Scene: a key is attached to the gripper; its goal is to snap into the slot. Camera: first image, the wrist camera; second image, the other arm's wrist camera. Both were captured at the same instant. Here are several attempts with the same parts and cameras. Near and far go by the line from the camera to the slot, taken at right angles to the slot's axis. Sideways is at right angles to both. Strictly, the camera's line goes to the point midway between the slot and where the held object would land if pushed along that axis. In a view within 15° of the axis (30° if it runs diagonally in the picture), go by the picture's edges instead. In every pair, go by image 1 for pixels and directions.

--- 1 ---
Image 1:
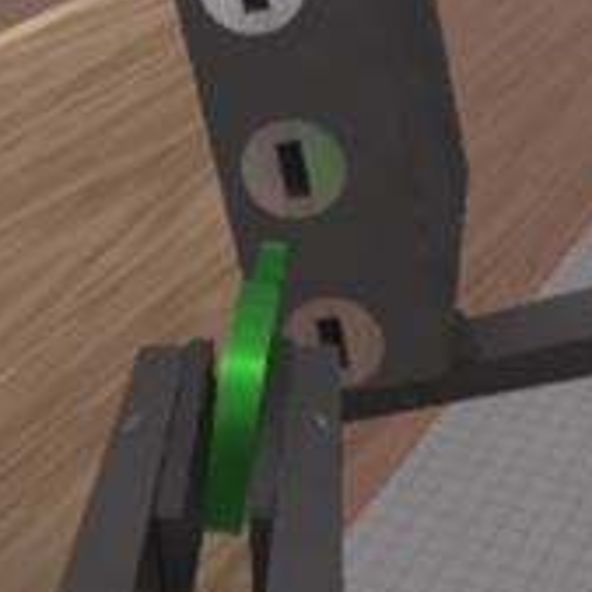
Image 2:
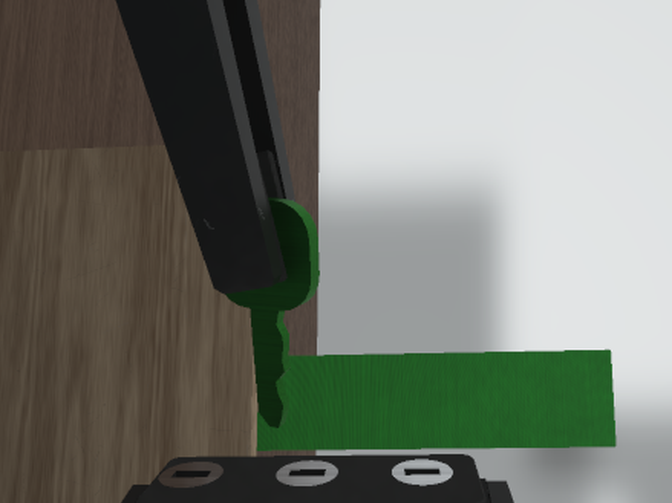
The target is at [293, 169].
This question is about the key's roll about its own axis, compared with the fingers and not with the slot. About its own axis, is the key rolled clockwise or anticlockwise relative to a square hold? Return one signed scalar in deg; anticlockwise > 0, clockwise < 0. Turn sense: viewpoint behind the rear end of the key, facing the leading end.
-9
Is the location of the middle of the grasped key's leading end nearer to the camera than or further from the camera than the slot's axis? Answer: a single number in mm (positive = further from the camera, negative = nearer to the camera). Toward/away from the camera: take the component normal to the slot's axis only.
6.4
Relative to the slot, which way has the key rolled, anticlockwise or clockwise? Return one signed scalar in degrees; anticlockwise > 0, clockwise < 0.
-19
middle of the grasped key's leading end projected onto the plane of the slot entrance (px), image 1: [287, 217]
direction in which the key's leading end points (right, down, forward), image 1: [-0.01, -0.28, 0.96]

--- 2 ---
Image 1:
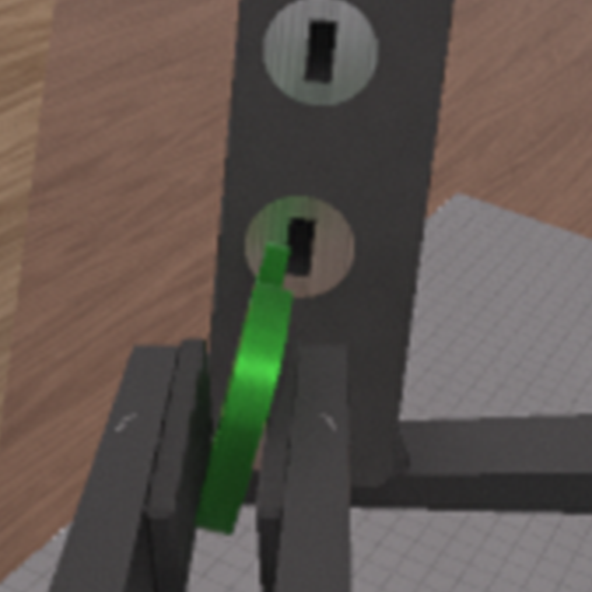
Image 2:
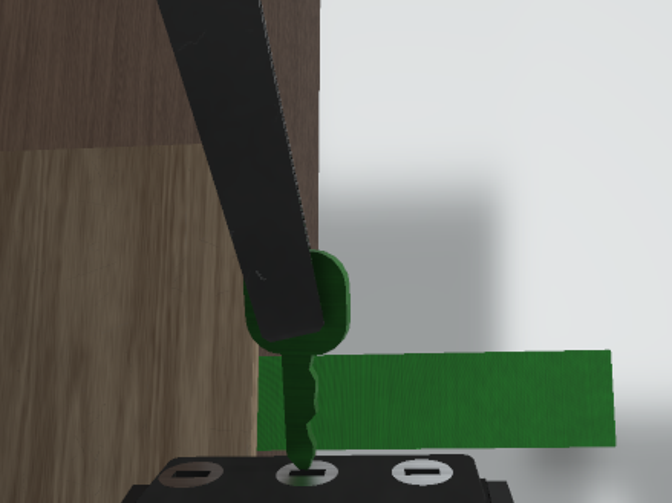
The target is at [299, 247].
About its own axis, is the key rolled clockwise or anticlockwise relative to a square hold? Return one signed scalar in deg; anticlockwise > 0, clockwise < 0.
-16
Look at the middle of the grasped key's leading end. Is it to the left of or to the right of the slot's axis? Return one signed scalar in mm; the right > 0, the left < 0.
-2.7
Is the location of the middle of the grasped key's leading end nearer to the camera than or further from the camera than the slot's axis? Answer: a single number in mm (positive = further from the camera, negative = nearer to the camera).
1.0
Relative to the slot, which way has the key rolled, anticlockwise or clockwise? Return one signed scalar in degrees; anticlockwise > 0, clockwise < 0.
-9
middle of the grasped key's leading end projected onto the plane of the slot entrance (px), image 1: [275, 251]
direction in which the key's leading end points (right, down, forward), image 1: [-0.01, -0.28, 0.96]

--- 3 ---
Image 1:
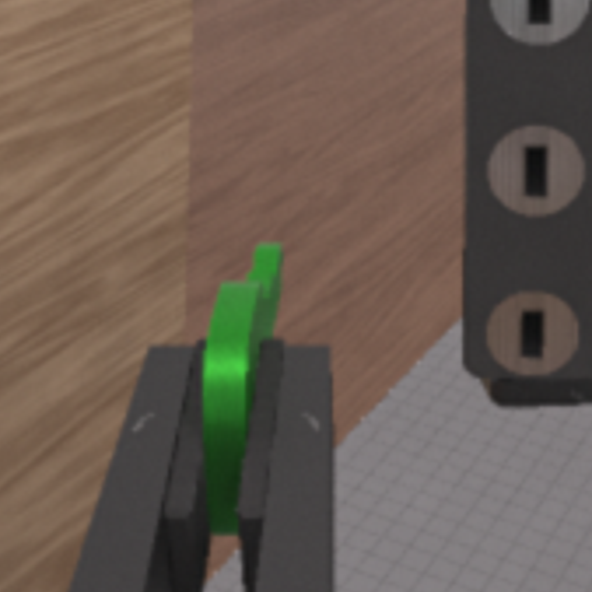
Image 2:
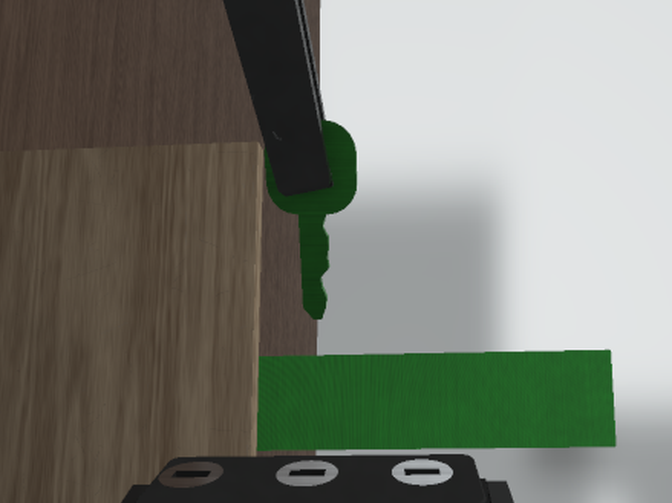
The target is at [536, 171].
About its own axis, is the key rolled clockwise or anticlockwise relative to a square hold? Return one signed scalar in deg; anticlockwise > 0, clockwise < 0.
0
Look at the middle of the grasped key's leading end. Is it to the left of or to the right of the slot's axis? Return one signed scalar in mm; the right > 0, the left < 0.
-32.2
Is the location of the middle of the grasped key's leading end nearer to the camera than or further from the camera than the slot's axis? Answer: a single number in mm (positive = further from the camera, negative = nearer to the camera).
3.4
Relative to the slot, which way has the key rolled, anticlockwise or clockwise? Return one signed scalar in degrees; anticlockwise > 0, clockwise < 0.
0
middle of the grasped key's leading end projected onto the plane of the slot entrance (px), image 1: [297, 170]
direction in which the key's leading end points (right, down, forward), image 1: [-0.01, -0.28, 0.96]

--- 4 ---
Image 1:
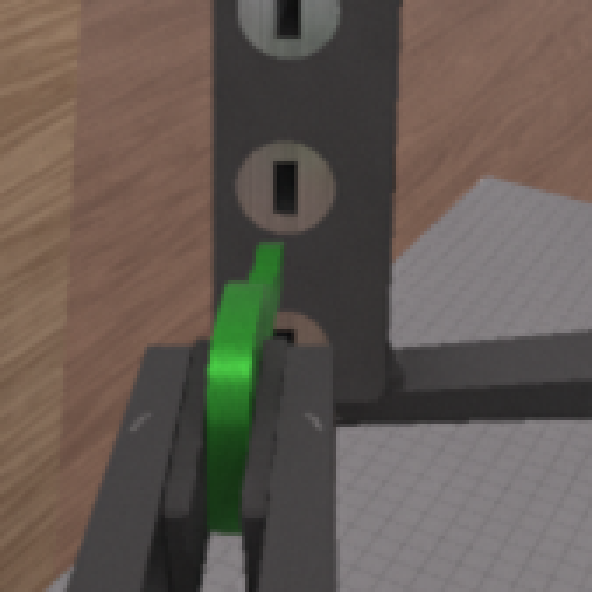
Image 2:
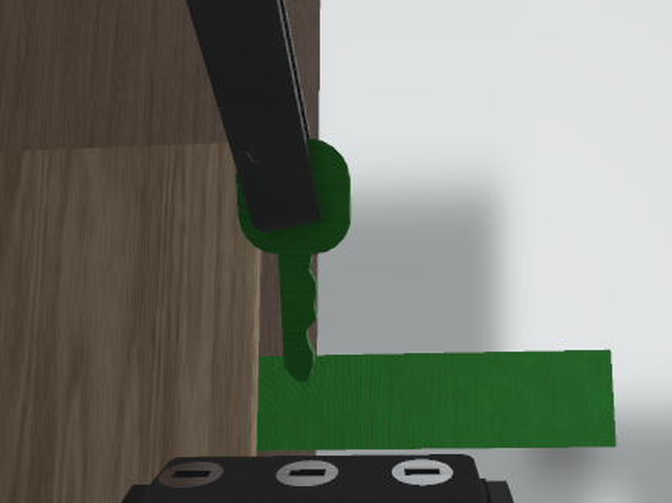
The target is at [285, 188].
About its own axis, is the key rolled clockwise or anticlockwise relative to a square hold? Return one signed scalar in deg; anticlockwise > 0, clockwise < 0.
-2
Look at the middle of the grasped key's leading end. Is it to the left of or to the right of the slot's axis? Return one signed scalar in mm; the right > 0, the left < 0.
0.0
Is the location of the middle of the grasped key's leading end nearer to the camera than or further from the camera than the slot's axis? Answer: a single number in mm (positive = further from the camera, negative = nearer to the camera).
0.0
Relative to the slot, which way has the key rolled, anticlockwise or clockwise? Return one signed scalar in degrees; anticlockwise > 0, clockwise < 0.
0
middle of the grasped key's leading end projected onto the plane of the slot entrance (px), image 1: [285, 188]
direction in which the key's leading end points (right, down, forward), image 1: [-0.01, -0.28, 0.96]

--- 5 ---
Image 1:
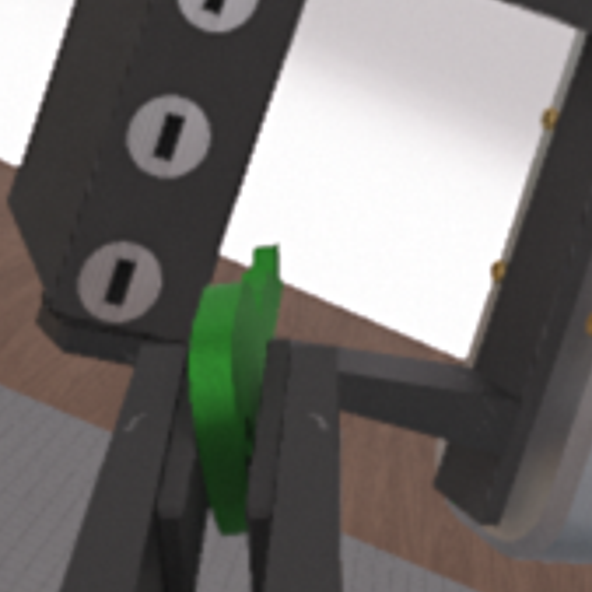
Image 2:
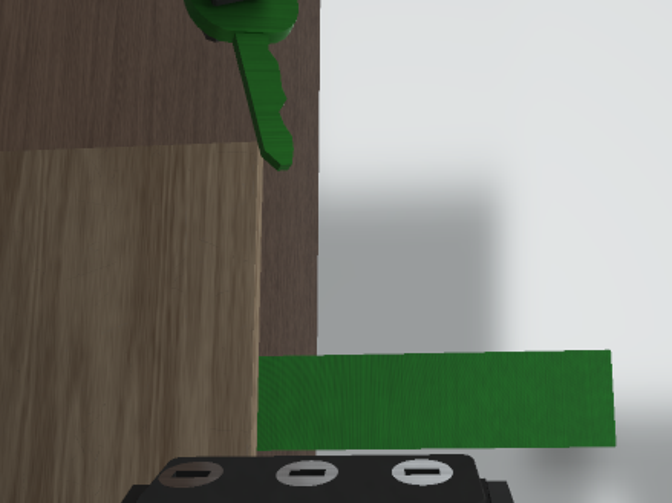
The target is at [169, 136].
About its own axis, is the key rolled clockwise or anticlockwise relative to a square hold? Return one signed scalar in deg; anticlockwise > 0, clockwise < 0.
7
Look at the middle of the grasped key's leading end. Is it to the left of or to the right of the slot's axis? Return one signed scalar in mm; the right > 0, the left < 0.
-0.7
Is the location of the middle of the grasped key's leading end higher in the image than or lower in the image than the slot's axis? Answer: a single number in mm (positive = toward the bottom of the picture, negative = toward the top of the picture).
1.6
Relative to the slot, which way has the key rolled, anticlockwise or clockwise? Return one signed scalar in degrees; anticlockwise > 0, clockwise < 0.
29
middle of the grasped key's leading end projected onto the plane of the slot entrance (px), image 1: [165, 146]
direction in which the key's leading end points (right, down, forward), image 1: [-0.01, -0.28, 0.96]

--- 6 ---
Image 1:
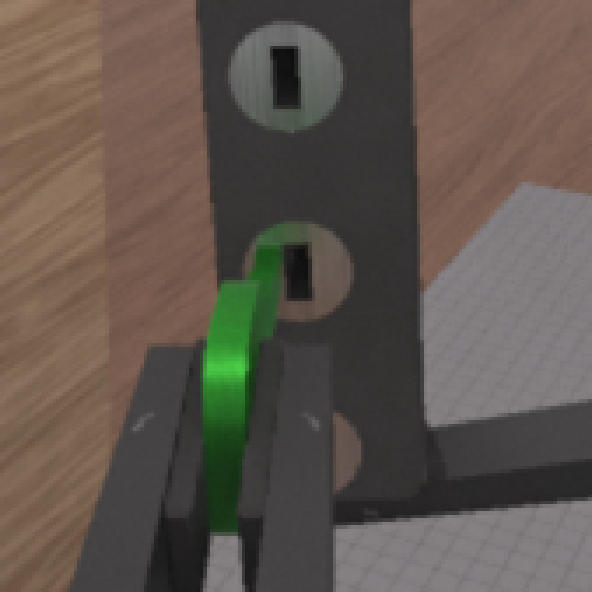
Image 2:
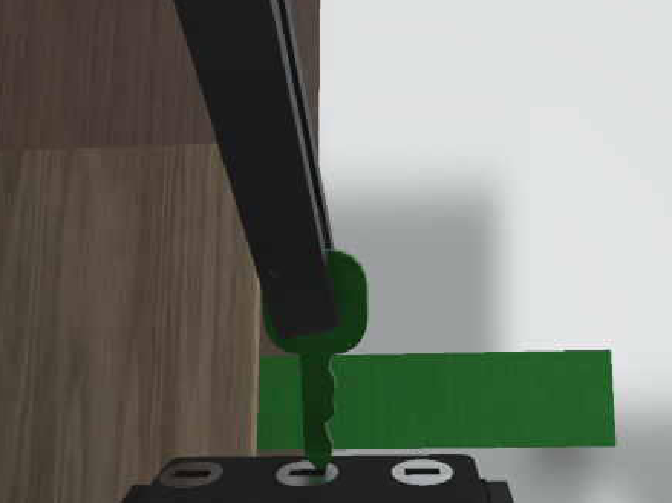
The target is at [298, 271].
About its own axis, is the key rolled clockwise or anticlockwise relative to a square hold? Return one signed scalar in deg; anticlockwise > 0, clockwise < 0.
0
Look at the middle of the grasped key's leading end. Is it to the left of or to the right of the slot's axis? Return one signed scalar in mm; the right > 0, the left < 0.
-3.5
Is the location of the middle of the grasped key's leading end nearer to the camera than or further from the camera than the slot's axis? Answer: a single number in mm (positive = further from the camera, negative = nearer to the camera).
-2.1
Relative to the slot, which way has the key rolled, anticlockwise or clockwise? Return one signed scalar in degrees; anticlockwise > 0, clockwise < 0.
-2
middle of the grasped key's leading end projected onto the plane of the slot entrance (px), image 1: [271, 251]
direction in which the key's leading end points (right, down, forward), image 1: [-0.01, -0.28, 0.96]
